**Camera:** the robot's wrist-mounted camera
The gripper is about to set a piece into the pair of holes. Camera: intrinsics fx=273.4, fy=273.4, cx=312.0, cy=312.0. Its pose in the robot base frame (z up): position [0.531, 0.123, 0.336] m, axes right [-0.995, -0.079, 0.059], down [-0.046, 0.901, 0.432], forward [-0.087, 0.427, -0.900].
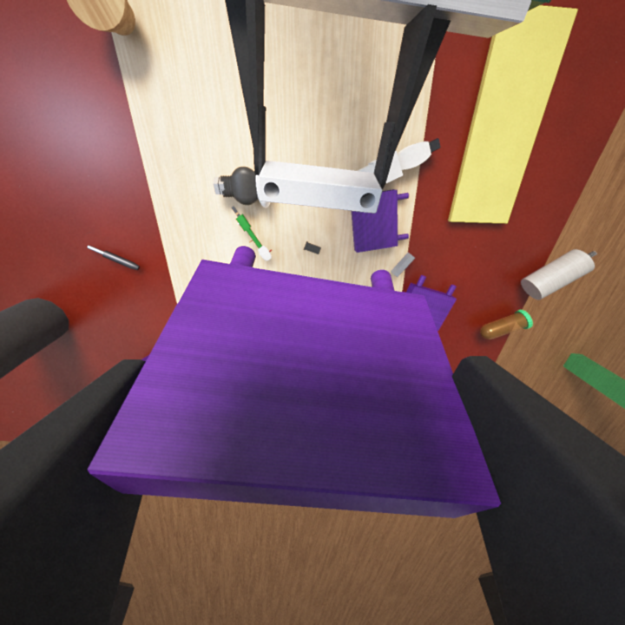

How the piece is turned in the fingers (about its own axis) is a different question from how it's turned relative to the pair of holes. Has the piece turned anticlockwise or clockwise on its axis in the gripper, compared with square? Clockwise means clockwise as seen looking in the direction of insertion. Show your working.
Across its leading end, its midline runs from (235, 252) to (389, 278)
Square in the fingers, that would run from (236, 263) to (393, 267)
So it's rolled about 10° clockwise
Answer: Clockwise

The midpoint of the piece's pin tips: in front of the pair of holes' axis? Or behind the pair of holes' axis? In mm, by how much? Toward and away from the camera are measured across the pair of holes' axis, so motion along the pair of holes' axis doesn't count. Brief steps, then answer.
Leading end at (314, 265), pair of holes at (320, 195)
Gap along the axis ≈ 54.0 mm
Pushed straight in, it lands at (314, 201)
Its miss has a component of 5.8 px away from the viewer
Scale that way ≈ 2.15 px/mm
Offset = 5.8 / 2.15 = 2.7 mm
Answer: Behind, 2.7 mm

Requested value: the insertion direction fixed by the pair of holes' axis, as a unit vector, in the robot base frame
[-0.03, -0.31, -0.95]

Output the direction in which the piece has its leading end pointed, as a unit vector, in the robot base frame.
[-0.06, -0.35, -0.93]

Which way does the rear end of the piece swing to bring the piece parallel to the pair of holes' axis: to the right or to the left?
Right

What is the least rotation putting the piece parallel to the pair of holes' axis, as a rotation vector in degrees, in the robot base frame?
[3, -2, 0]

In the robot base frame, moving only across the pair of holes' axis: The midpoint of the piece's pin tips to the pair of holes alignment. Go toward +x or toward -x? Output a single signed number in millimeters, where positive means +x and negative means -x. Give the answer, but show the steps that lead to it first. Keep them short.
Move to the right ≈ 2.9 mm, along [-0.99, -0.12, 0.07]
Move away from the viewer ≈ -2.7 mm, along [-0.13, 0.94, -0.30]
x: 2.9 × -0.99 + -2.7 × -0.13 = -2.5 mm
Answer: -2.5

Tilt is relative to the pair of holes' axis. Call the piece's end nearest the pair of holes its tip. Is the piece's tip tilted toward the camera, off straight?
Yes.

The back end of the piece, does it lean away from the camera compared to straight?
Yes

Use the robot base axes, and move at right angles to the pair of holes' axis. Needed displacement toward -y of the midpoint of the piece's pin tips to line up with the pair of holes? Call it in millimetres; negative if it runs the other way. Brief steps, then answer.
Move to the right ≈ 2.9 mm, along [-0.99, -0.12, 0.07]
Move away from the viewer ≈ -2.7 mm, along [-0.13, 0.94, -0.30]
y: 2.9 × -0.12 + -2.7 × 0.94 = -2.9 mm
Answer: +2.9

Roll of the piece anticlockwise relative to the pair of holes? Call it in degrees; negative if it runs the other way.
-4

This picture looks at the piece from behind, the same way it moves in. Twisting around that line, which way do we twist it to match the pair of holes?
Counterclockwise.

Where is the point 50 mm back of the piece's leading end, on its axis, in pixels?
(307, 412)

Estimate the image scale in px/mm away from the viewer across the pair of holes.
2.2

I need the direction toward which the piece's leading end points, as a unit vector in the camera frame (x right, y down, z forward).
[0.03, -0.72, 0.69]

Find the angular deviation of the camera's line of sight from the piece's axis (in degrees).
36°

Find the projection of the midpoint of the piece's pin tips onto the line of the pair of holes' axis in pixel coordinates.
(323, 258)

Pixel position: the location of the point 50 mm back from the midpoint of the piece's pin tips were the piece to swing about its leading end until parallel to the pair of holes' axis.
(315, 407)
